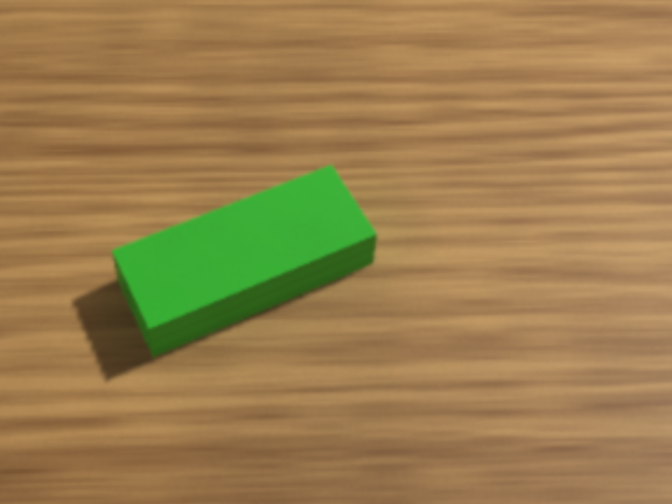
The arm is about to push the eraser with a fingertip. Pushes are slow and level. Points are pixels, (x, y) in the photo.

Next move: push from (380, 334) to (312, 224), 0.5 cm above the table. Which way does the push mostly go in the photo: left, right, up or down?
up

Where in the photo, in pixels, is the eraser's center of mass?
(245, 256)

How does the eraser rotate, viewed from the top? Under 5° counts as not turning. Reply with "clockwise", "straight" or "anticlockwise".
anticlockwise
